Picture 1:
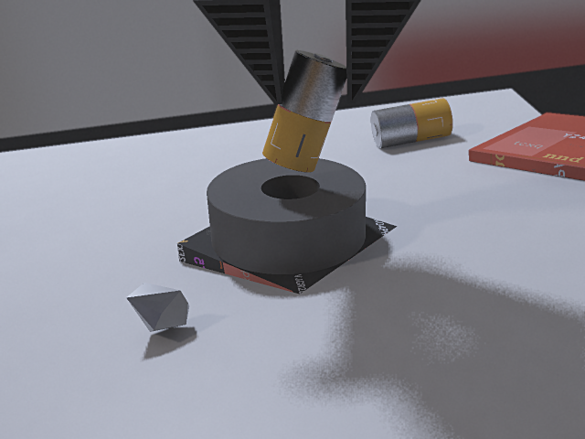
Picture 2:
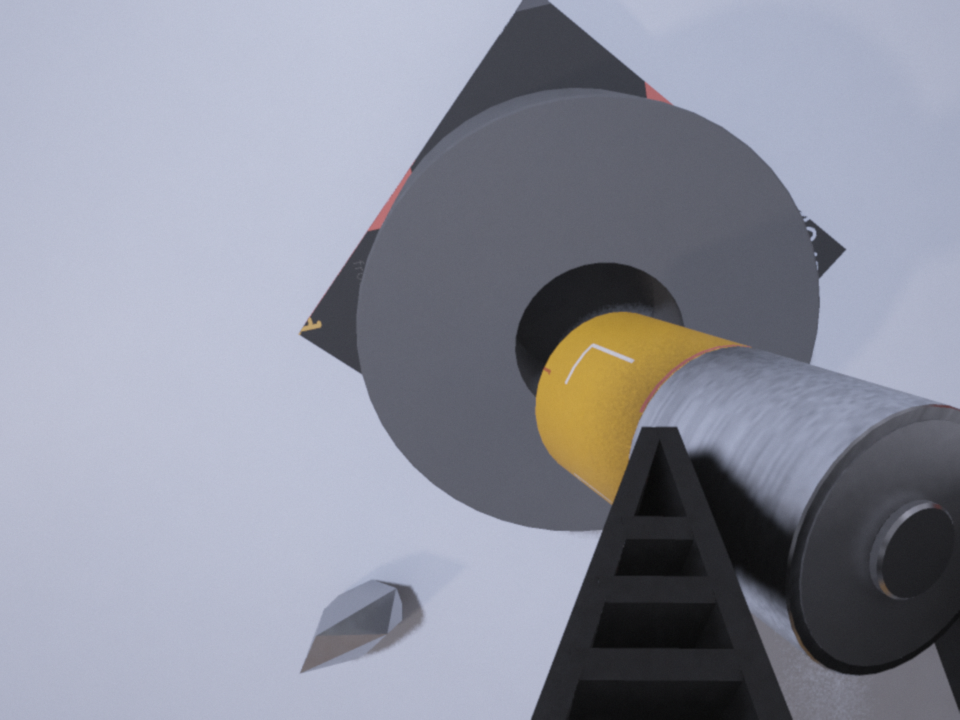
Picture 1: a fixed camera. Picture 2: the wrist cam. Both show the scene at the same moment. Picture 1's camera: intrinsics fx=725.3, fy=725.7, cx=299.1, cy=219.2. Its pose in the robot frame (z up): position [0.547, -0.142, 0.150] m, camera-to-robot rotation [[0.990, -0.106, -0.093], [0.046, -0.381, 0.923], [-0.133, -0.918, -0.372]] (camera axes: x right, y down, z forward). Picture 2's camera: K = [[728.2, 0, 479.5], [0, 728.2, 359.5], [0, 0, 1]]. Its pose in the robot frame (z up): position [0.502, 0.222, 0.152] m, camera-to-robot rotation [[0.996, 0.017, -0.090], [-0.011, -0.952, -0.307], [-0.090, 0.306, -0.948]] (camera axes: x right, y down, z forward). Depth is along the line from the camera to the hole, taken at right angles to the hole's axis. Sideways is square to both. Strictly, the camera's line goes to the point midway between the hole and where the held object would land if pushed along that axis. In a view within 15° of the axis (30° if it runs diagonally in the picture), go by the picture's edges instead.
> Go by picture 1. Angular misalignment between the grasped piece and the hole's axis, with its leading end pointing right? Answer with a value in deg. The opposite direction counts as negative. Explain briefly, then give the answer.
Leading end at [288, 161]
50 mm back along its center line: [322, 59]
If it were straight, that would be at [283, 56]
The difference has a component of 39.2 px right
At about 2.25 px/mm, that's 39.2 / 2.25 = 17.4 mm
Its tail end leans asin(17.4 / 50) = 20° that way, so its leading end points left
Final answer: -20
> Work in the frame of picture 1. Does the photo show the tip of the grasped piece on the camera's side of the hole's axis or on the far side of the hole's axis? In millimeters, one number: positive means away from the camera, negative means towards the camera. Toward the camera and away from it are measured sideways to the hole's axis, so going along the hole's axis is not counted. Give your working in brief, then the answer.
Picture 1: leading end at [288, 161], hole at [290, 186]
Picture 2: leading end at [612, 396], hole at [599, 345]
Let g be the gap along the axis, d the offset away from picture 1's camera, and s the offset to the right in picture 1
s ≈ -0.5 mm
In picture 1 it looks 11.8 mm out along the axis: 0.91 g + 0.41 d = 11.8
In picture 2 it looks 7.8 mm out along the axis: 0.4 g - 0.85 d + 0.34 s = 7.8
Solving: g = 14.2 mm, d = -2.7 mm
Final answer: -2.7
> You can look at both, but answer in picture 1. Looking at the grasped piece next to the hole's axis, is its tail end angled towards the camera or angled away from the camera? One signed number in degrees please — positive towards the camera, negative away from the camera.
-7
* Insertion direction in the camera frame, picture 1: [0.03, 0.89, 0.45]
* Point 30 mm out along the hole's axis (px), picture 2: [638, 429]
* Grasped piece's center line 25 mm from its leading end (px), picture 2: [721, 452]
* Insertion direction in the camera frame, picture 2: [-0.01, -0.38, 0.92]
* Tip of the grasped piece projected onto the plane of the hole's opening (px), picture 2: [597, 360]
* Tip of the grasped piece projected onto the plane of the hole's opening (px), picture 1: [289, 189]
